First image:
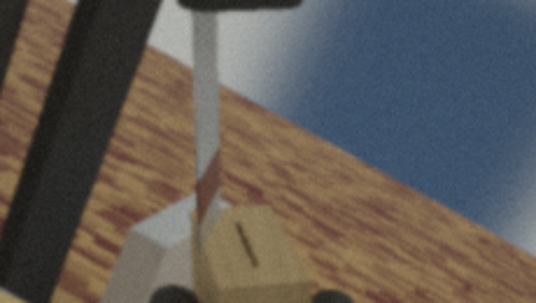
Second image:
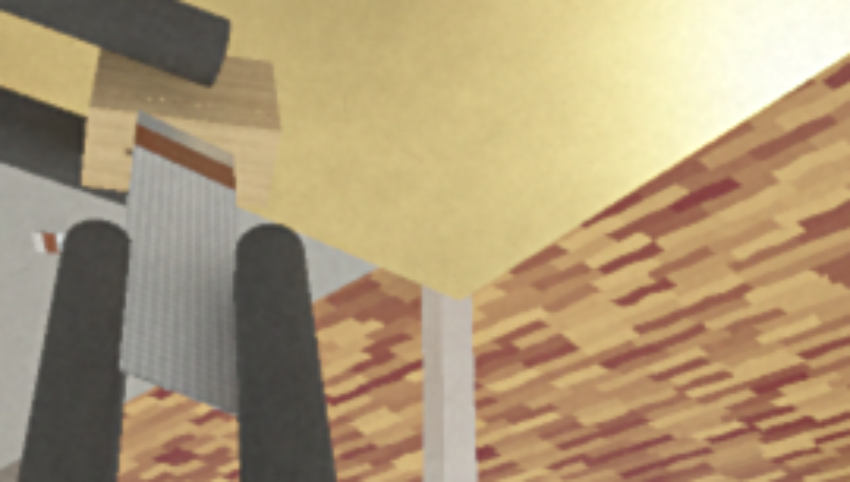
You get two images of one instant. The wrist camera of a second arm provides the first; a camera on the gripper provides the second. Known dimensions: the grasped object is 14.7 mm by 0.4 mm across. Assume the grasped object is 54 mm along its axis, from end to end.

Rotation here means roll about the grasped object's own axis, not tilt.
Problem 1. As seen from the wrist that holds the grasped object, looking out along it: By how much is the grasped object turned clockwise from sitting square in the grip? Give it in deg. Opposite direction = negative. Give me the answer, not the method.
26
